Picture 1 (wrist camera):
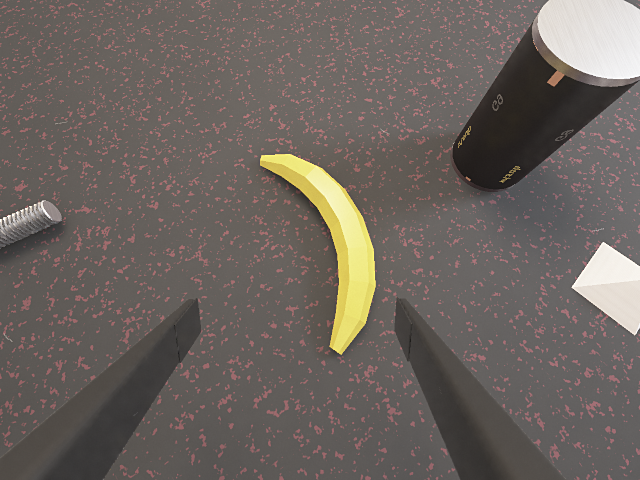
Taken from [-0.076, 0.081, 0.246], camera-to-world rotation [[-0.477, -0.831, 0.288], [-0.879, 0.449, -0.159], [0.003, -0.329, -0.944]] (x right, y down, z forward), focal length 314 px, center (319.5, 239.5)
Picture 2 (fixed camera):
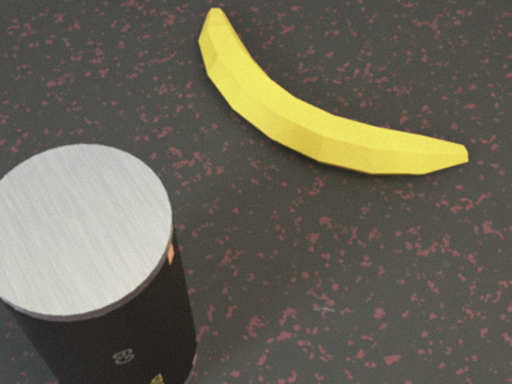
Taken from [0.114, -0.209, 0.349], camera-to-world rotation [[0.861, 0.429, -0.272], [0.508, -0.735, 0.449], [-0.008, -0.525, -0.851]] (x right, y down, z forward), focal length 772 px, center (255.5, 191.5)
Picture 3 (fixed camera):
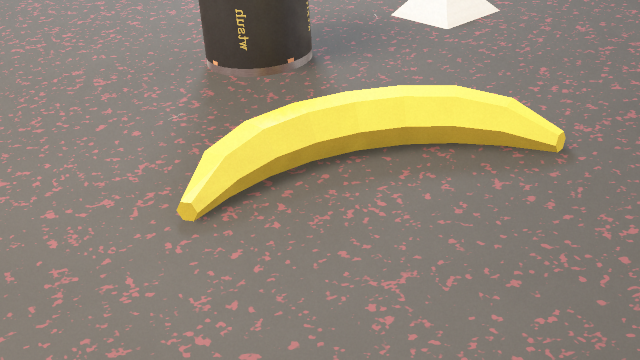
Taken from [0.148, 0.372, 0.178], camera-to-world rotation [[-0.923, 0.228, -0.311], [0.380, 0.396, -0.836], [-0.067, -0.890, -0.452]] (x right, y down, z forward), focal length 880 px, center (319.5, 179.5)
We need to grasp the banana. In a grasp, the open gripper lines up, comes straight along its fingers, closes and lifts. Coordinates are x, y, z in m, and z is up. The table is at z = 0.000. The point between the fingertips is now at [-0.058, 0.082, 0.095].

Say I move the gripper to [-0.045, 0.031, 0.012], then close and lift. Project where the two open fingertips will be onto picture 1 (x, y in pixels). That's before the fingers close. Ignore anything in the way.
[296, 278] and [417, 277]

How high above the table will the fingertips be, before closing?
0.012 m

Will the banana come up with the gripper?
Yes.

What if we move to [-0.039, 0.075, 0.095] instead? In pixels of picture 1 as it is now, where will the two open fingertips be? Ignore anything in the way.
[199, 273] and [386, 272]

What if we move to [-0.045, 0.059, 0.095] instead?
[234, 267] and [420, 267]

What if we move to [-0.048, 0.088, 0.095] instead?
[179, 301] and [372, 300]

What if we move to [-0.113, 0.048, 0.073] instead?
[320, 384] and [502, 383]
